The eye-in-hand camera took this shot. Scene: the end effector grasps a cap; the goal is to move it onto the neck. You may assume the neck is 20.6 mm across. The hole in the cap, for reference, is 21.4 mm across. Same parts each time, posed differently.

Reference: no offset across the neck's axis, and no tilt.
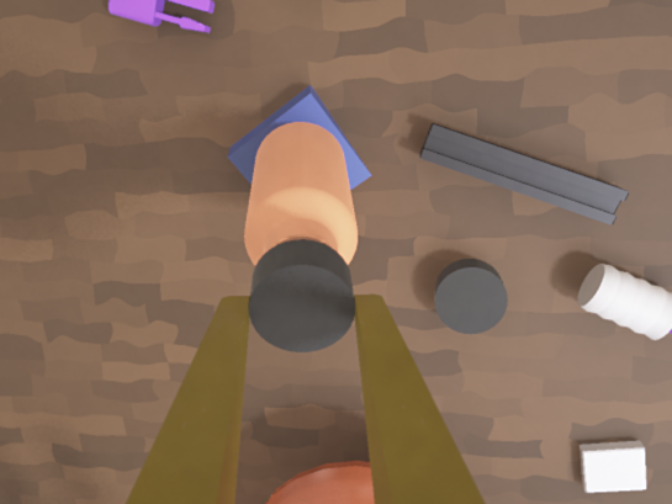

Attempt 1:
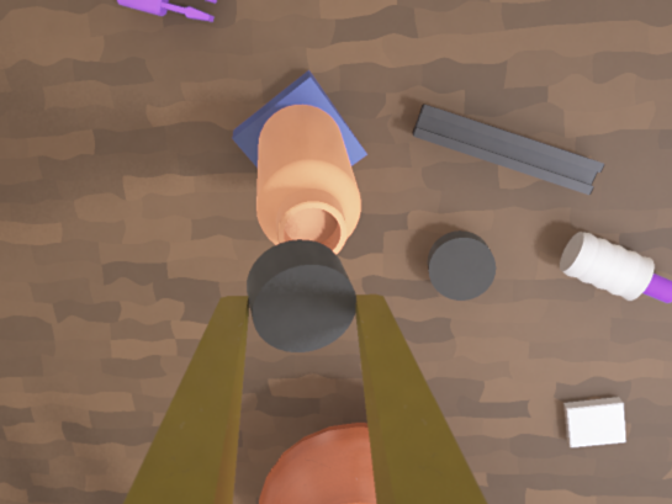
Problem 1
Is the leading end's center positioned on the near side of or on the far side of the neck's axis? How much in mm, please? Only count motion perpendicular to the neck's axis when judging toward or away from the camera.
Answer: 0.2 mm to the far side

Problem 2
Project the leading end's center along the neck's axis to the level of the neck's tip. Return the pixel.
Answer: (292,236)

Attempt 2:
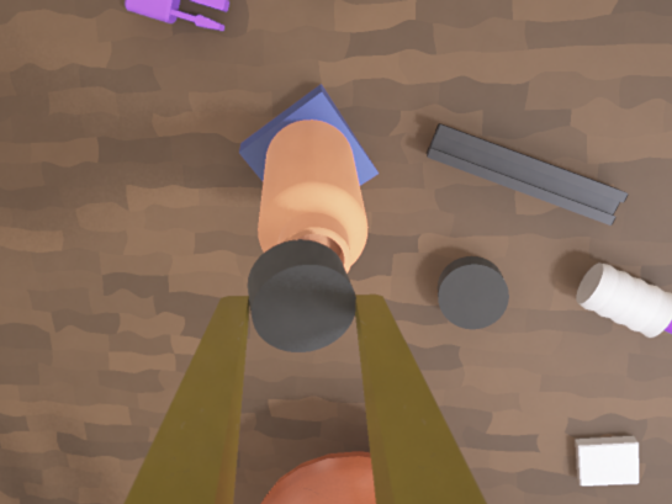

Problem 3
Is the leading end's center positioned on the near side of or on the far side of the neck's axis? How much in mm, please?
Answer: 1.2 mm to the near side

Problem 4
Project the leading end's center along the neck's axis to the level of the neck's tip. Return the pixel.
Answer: (297,257)

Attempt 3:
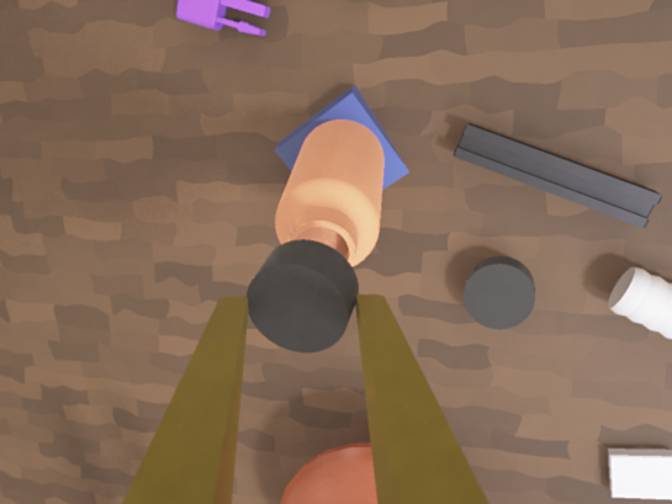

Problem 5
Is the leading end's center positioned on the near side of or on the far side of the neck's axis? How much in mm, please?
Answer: 3.7 mm to the near side

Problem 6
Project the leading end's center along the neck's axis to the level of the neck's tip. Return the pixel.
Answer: (320,241)

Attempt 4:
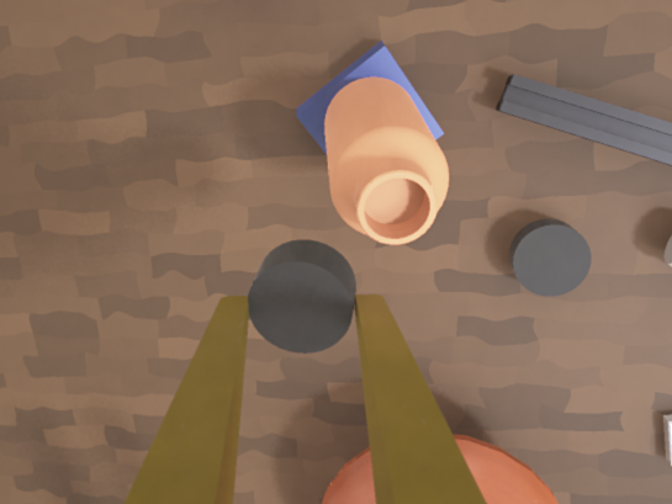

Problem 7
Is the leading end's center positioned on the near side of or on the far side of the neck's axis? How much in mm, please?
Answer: 13.5 mm to the far side

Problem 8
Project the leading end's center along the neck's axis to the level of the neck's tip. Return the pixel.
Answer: (306,269)

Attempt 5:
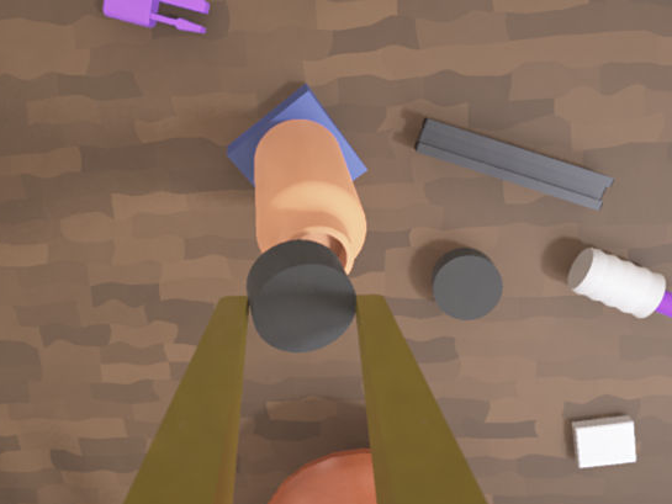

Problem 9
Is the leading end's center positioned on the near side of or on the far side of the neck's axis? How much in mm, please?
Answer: 1.5 mm to the near side

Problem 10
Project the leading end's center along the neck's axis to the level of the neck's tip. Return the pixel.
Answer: (292,259)

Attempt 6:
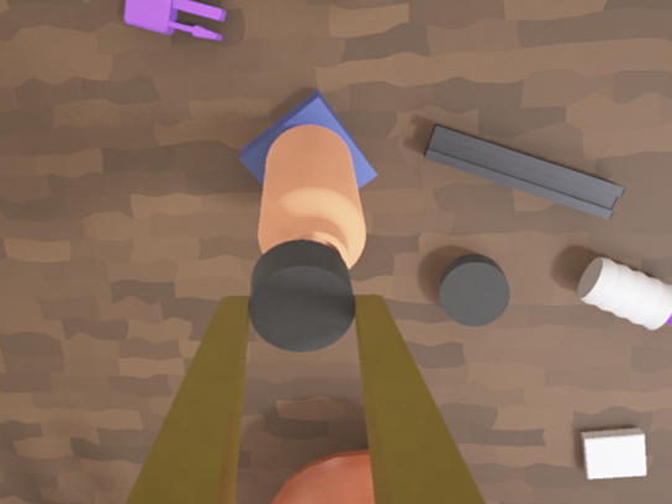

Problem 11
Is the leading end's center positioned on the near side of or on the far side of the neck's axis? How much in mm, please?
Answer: 4.0 mm to the near side

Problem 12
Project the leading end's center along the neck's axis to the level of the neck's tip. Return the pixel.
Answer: (300,252)

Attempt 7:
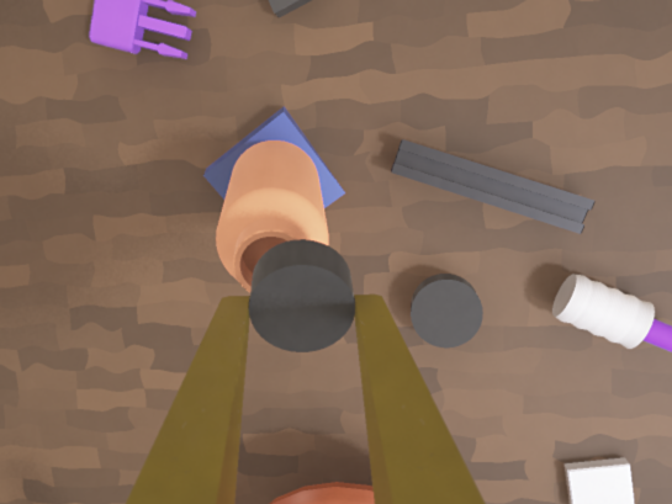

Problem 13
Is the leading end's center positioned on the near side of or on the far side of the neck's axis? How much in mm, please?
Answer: 1.2 mm to the far side

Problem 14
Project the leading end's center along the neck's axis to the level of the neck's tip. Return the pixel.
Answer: (301,269)
